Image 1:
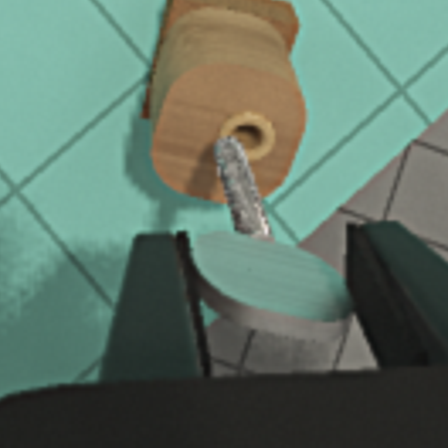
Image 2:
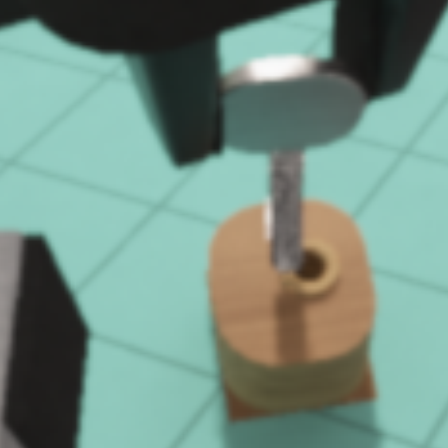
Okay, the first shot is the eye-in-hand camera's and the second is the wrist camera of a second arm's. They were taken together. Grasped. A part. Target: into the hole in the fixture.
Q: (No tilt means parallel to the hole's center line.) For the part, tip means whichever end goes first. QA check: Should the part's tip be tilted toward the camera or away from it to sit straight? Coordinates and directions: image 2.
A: The tip should be tilted 8° away from the camera.
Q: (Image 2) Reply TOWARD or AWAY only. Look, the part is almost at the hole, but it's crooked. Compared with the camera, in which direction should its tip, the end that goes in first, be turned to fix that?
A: AWAY
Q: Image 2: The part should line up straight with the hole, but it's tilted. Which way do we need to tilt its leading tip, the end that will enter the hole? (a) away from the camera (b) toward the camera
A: a
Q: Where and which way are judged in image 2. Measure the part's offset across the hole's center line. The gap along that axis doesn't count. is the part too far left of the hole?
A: yes
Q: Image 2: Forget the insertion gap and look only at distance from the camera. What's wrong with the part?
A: Too close to the camera.
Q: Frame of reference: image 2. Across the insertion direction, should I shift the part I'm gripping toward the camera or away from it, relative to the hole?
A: I should shift it away from the camera.
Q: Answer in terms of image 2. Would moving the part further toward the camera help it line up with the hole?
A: No
